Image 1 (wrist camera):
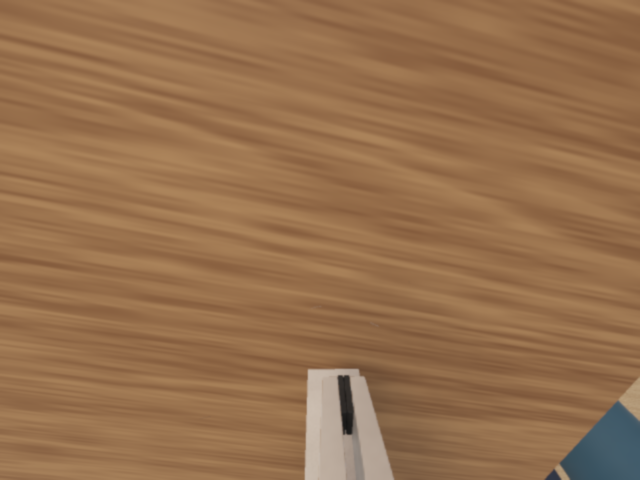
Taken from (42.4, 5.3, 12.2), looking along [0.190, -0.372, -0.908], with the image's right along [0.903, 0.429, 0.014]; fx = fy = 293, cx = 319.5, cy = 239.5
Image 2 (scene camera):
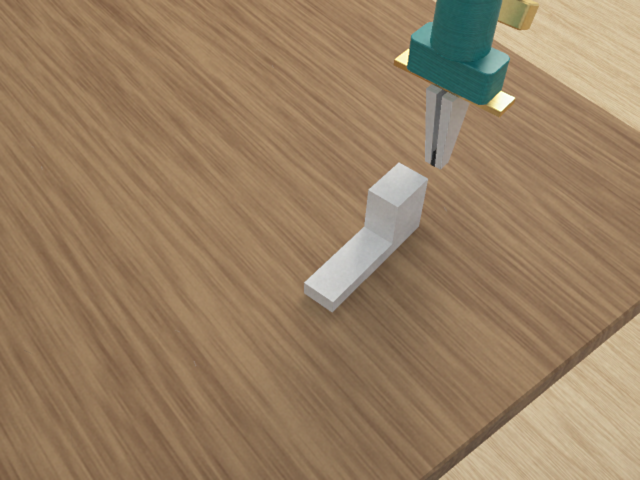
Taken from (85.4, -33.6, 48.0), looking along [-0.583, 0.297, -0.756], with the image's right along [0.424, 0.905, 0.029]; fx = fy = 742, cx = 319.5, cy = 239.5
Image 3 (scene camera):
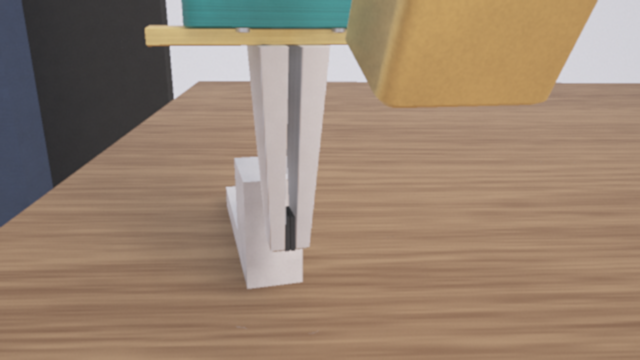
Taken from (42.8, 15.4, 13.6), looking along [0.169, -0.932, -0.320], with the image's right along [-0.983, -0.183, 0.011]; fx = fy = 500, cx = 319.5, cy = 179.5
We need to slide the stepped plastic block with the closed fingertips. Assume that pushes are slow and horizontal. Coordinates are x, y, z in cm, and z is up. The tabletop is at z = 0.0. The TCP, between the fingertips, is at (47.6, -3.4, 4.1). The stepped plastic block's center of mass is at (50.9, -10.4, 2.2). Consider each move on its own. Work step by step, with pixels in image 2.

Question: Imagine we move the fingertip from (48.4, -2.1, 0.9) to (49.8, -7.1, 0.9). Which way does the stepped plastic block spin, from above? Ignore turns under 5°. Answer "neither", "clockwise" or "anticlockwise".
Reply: Center of mass: (380, 226)
Path: (447, 189) to (407, 217)
Looking along the push, its line passes 0.1 cm right of the center of mass.
That leaves almost no lever to turn it.
Answer: neither

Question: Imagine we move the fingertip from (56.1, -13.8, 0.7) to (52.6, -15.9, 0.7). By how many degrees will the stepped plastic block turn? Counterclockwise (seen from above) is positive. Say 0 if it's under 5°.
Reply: Center of mass: (380, 226)
Path: (372, 297) to (329, 273)
Looking along the push, its line passes 5.6 cm left of the center of mass.
Pushing on the left turns it clockwise.
Answer: -25

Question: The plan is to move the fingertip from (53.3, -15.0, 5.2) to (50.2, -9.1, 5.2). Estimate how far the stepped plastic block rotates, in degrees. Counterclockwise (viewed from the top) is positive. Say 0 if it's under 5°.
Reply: Center of mass: (380, 226)
Path: (346, 240) to (394, 192)
The line of the push goes through the center of mass.
That leaves almost no lever to turn it.
Answer: 0

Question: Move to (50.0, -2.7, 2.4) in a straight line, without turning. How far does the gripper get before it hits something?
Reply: Path of the gripper's tip: (436, 162) to (454, 192)
Height above the table: 4.1 cm to 2.4 cm
Nothing is in the way.
Answer: All the way

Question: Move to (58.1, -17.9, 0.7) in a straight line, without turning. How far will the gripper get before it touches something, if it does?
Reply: Path of the gripper's tip: (436, 162) to (337, 334)
Height above the table: 4.1 cm to 0.7 cm
After 3.0 cm, a finger hits the stepped plastic block at (422, 175).
Answer: About 3.0 cm
